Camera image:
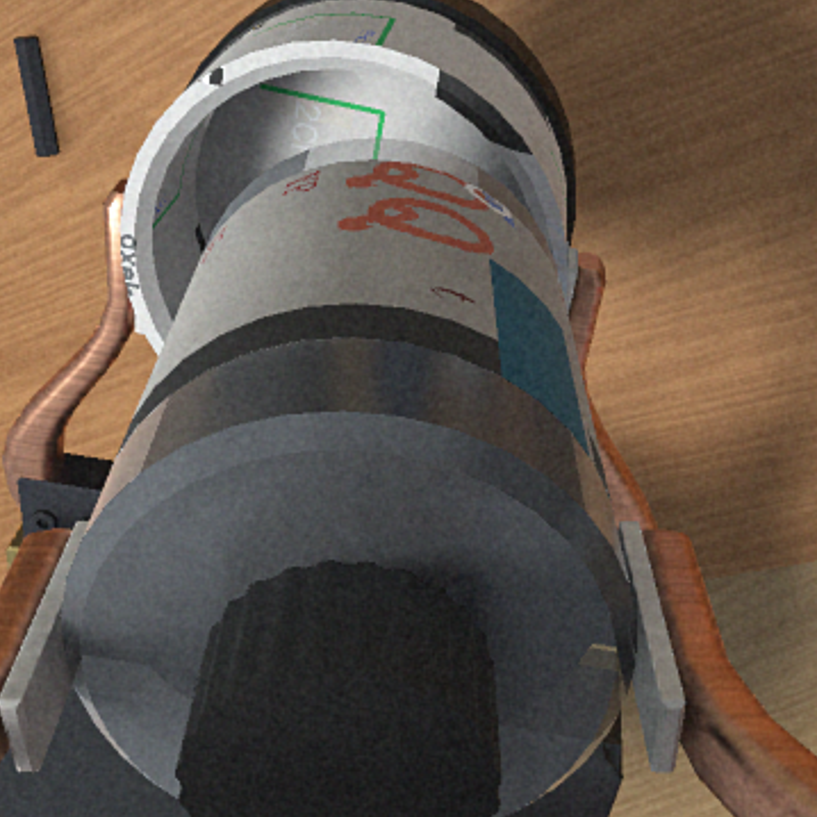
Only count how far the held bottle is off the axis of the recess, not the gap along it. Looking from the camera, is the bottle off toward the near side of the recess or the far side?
Near side
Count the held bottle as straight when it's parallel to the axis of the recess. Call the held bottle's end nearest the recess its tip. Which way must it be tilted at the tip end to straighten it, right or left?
right
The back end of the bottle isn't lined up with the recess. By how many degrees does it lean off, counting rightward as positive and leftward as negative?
+5°
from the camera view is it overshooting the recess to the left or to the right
to the right
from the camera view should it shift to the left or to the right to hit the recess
to the left
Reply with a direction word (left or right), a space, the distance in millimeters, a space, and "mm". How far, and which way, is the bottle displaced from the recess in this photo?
right 7 mm
